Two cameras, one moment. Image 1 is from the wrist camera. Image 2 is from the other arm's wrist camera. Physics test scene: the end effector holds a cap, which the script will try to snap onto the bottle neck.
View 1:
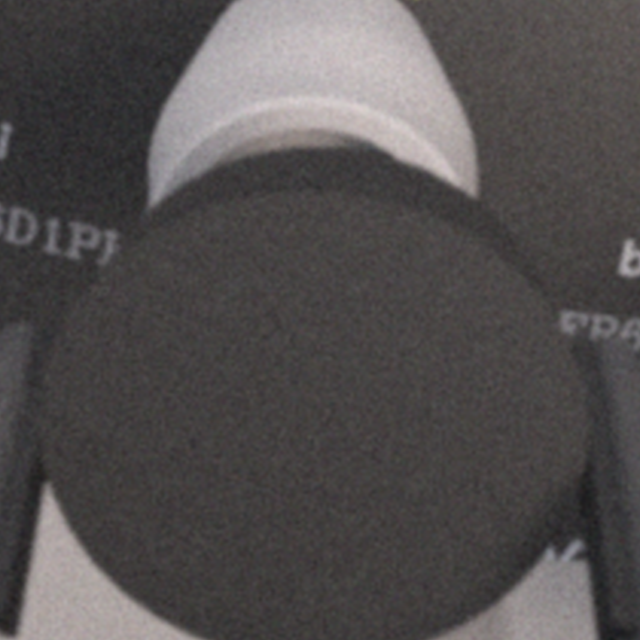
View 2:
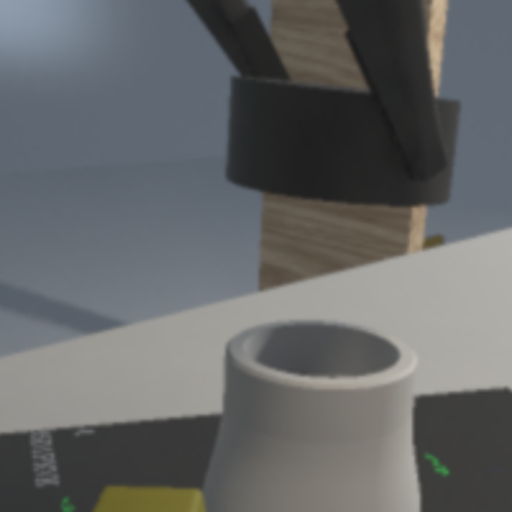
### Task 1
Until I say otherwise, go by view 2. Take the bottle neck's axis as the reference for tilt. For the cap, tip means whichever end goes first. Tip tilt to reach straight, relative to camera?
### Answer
2° away from the camera.

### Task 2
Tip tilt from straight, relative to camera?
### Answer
2° toward the camera.

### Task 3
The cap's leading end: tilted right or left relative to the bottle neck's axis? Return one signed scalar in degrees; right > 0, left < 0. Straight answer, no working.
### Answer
-1

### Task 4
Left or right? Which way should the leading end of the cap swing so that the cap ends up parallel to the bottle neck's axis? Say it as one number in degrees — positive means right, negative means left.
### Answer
1

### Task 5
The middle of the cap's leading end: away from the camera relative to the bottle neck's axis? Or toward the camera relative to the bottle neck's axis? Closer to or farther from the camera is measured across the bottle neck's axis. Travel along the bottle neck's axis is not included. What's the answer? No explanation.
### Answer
Toward
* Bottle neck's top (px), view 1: (308, 258)
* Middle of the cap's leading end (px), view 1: (319, 365)
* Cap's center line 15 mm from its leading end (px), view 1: (313, 420)
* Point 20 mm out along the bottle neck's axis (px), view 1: (306, 309)
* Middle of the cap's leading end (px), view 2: (339, 187)
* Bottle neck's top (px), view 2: (322, 348)
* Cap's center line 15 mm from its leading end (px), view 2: (345, 117)
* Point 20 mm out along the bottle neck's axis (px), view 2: (328, 265)
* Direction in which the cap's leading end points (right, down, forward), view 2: [-0.11, 0.96, 0.25]
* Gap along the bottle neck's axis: 37.8 mm
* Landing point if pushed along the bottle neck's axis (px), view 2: (327, 351)
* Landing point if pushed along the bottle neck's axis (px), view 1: (321, 256)
